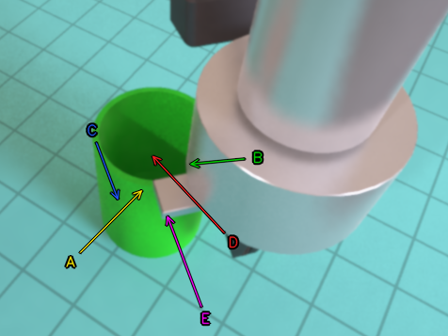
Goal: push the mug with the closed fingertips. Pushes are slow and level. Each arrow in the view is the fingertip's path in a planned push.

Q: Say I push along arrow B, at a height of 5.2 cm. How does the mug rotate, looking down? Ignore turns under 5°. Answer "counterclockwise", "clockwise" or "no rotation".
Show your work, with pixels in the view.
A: The push goes from (244, 159) to (191, 164).
In the view, it goes mostly left.
The center of mass is at (161, 176). Projected to the push's height, it's at (162, 163).
The push's line passes through the center of mass.
Pushing left, through the center of mass, slides it with almost no turn.
Answer: no rotation
